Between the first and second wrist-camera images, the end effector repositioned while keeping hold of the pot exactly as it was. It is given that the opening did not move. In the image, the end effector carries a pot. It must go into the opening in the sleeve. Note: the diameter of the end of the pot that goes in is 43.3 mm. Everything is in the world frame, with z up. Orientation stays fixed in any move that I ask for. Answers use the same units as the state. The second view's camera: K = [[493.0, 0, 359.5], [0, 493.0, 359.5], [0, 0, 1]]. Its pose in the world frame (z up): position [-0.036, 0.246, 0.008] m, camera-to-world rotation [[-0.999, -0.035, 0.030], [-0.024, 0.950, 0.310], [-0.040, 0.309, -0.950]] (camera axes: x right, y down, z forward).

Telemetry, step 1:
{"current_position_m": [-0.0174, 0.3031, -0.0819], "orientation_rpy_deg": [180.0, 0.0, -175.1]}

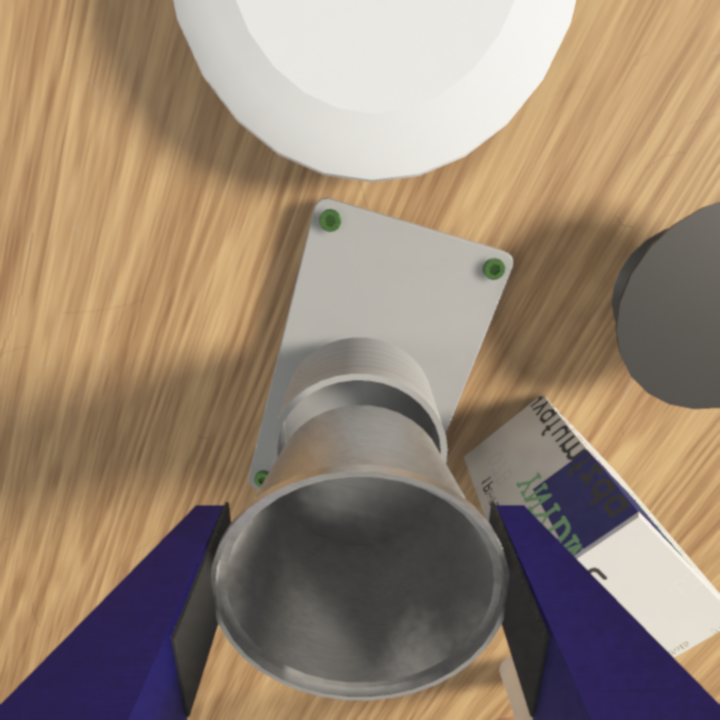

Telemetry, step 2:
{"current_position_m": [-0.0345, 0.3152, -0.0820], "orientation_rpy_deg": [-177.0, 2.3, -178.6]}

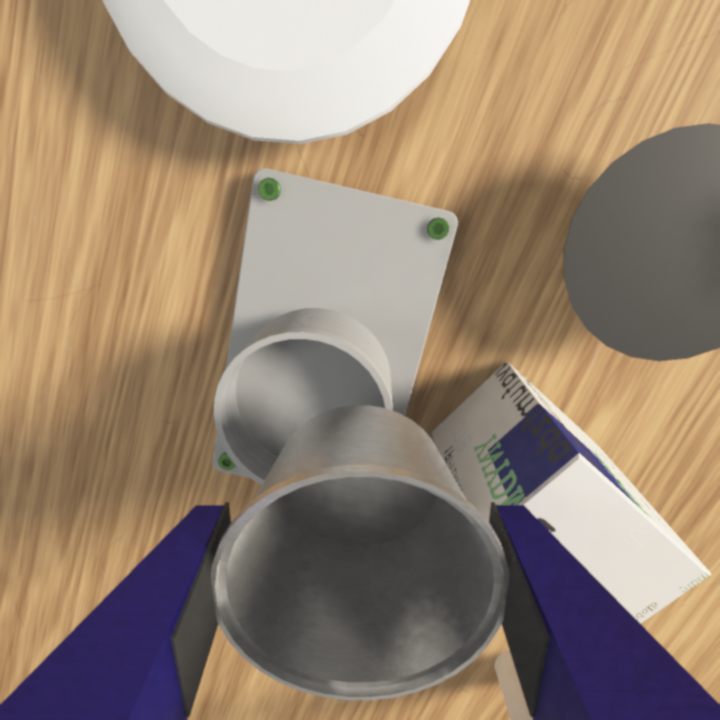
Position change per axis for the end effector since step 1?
[-0.0171, 0.0121, -0.0001]
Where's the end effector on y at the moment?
0.3152
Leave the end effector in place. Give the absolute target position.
[-0.0345, 0.3152, -0.0820]
